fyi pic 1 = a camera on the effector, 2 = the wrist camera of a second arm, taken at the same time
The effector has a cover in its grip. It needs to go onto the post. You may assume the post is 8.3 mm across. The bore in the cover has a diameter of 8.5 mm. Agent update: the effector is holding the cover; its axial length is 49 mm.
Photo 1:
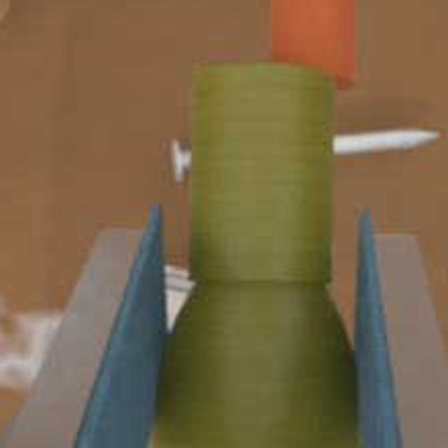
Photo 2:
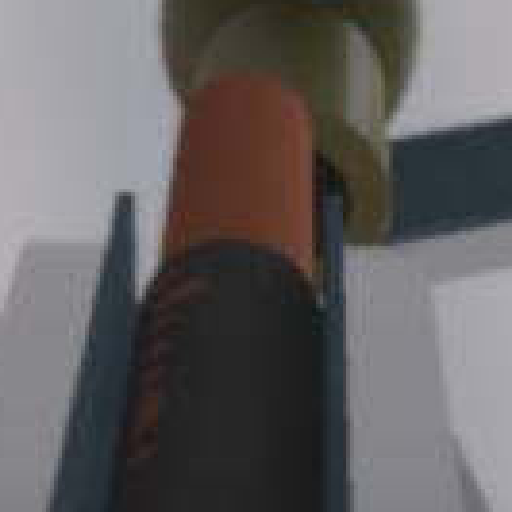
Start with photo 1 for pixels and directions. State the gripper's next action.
Shift the cover 5 mm right and 3 mm farther from the camera. Then guide it straight on.
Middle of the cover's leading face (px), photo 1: (263, 78)
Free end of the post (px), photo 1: (312, 83)
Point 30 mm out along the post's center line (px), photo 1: (306, 393)
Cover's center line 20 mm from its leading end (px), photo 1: (259, 290)
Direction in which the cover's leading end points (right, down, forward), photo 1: [0.02, -1.00, -0.01]
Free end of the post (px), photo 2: (245, 136)
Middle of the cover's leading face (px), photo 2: (284, 205)
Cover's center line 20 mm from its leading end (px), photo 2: (288, 89)
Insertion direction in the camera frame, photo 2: [-0.02, 0.54, -0.84]
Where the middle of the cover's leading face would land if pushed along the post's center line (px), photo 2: (284, 206)
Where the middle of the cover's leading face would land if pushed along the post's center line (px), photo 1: (263, 76)
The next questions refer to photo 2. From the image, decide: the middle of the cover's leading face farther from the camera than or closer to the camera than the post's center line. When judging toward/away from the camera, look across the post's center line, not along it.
Farther
